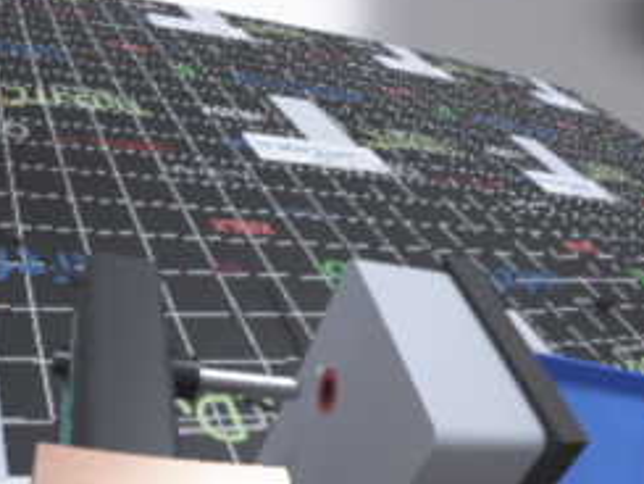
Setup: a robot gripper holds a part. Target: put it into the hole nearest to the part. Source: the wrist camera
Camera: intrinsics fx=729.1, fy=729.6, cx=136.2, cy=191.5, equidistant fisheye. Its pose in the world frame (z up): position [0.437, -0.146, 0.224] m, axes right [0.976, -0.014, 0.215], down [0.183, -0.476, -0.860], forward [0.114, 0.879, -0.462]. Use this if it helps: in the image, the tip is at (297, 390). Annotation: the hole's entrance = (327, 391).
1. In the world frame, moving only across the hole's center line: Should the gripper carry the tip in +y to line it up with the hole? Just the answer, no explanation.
Yes

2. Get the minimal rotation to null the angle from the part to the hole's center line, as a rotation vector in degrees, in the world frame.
[0, 0, 0]

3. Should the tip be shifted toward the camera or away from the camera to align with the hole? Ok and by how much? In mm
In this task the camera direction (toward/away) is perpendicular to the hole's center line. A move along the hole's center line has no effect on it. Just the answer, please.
1.5 mm away

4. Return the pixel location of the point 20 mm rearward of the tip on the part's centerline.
(182, 377)

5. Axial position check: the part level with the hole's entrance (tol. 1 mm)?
No

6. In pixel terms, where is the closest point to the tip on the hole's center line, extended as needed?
(294, 388)

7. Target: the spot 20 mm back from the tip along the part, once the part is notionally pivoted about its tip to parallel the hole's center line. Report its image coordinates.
(182, 377)

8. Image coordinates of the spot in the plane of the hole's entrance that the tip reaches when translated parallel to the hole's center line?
(331, 393)

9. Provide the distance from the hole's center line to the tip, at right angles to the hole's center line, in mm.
1.5
